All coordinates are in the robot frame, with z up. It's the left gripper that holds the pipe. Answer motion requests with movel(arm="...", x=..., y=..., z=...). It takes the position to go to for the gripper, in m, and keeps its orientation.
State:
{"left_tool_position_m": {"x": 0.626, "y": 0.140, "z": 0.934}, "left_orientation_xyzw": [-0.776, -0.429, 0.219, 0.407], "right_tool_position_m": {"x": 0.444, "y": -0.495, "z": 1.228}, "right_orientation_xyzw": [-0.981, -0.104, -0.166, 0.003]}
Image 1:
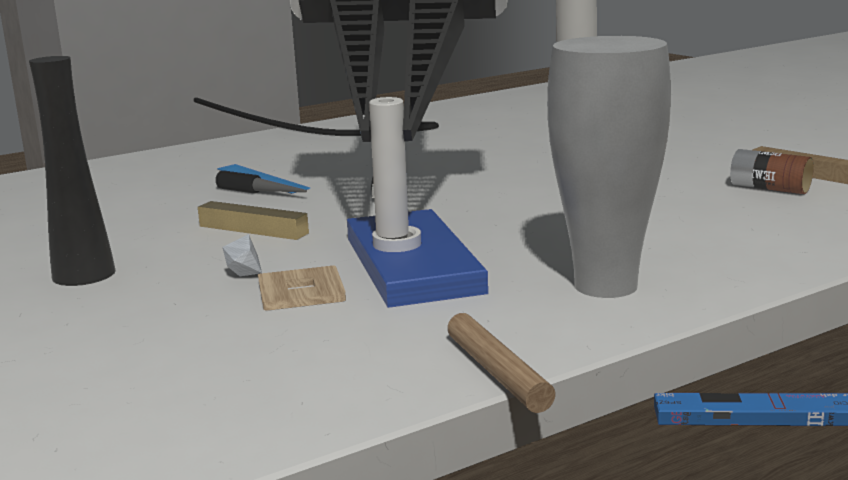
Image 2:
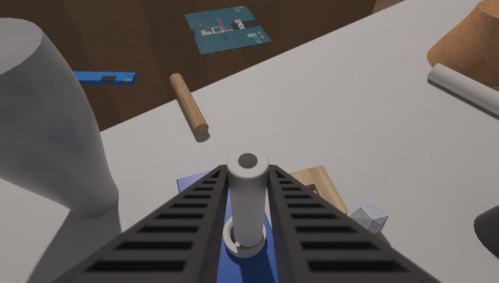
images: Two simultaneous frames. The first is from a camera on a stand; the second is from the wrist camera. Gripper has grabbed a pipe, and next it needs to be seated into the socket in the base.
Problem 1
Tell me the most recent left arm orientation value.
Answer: [-0.776, -0.429, 0.219, 0.407]
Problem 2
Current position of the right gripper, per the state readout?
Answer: {"x": 0.444, "y": -0.495, "z": 1.228}
